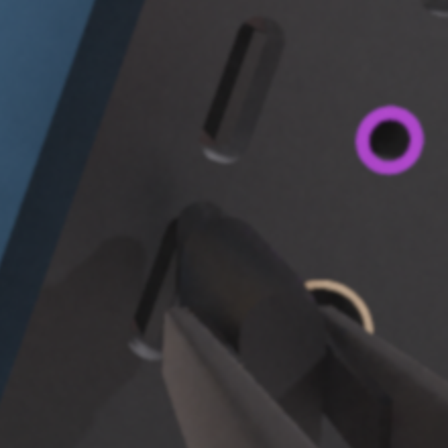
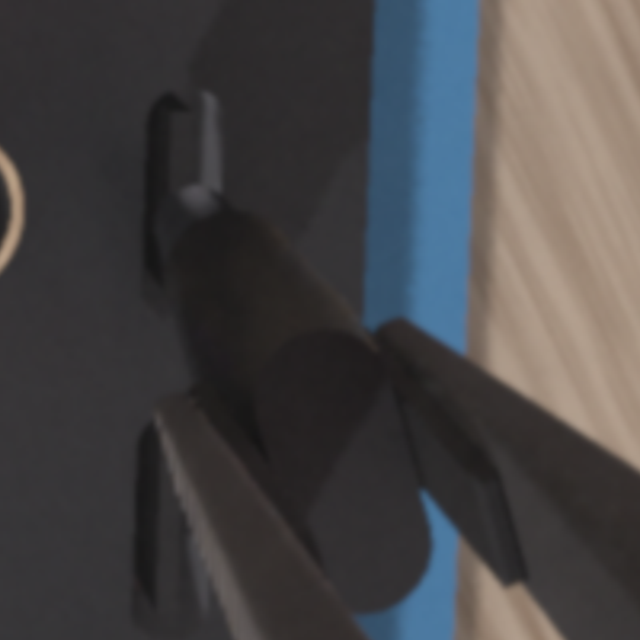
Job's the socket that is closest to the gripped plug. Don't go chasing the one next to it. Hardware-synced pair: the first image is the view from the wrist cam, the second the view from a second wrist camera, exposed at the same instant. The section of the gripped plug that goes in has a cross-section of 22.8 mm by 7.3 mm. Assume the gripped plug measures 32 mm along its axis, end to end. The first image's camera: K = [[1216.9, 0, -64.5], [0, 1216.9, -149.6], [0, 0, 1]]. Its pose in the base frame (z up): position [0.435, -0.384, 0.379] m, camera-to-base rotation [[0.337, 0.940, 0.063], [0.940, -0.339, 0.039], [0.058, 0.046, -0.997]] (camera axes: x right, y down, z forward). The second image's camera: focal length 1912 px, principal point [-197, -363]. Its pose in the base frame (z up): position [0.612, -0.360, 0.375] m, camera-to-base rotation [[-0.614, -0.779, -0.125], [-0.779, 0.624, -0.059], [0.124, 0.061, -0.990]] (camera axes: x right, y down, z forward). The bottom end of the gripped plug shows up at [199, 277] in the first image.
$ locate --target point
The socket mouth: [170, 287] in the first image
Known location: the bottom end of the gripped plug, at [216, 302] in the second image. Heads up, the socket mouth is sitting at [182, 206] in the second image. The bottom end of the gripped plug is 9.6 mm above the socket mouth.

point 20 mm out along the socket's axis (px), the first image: [207, 345]
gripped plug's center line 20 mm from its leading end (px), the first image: [246, 340]
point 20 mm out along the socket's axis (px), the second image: [255, 287]
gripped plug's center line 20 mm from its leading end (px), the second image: [289, 400]
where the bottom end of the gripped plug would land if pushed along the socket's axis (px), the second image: [182, 262]
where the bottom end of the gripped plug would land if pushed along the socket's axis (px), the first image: [181, 252]
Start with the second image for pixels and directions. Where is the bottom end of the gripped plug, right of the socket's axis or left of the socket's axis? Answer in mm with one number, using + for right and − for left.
0.1
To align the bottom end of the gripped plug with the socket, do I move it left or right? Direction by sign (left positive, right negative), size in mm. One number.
0.1
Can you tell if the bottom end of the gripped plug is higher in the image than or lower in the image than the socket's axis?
lower
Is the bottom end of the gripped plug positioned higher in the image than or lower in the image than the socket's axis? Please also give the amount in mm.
5.6 mm lower
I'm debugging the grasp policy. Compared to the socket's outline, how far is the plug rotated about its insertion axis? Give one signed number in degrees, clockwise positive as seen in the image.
-18°
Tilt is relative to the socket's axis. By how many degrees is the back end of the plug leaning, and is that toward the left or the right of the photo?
2°, toward the left.
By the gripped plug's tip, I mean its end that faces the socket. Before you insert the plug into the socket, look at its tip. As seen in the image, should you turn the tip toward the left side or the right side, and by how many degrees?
The left side, 2 degrees
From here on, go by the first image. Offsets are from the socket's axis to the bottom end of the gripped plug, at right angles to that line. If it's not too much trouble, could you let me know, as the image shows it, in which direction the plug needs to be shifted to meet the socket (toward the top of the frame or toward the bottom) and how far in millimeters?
Toward the bottom of the frame, 5.3 mm
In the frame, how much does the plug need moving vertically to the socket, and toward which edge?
5.3 mm, toward the bottom edge
